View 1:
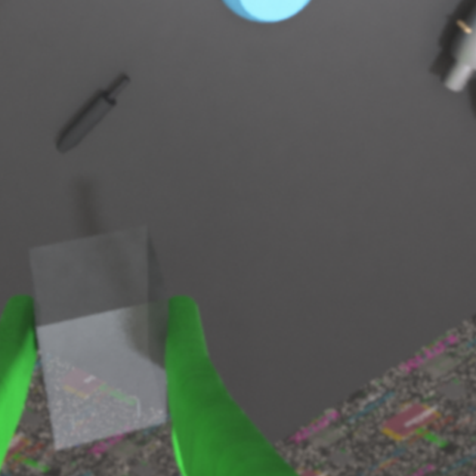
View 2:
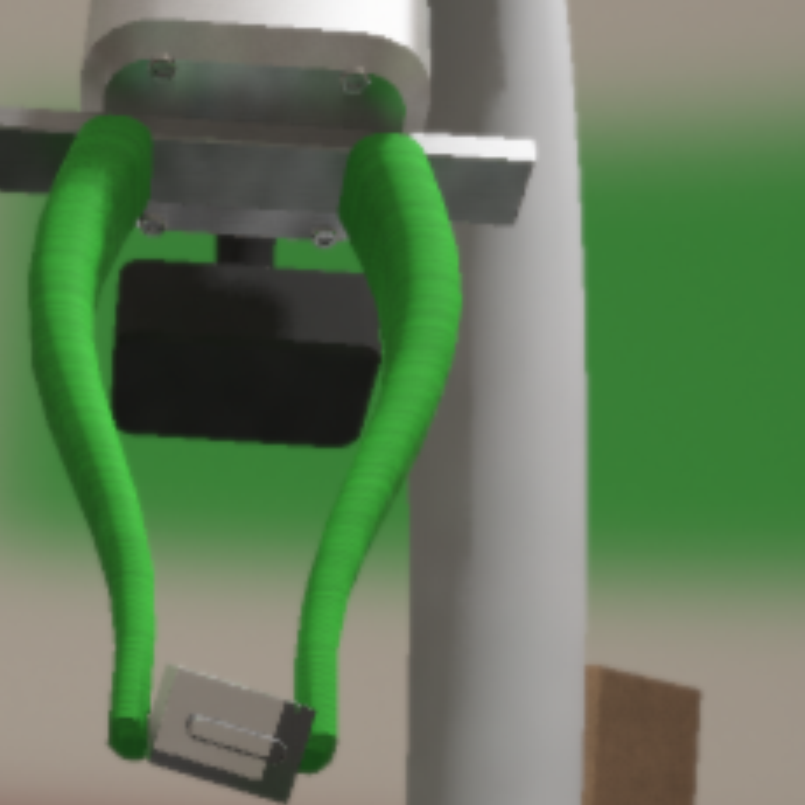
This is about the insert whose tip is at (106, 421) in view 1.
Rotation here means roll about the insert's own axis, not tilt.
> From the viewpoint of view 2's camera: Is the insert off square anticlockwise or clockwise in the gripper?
clockwise
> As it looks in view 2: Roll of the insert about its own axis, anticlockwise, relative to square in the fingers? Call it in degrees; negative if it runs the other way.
-13
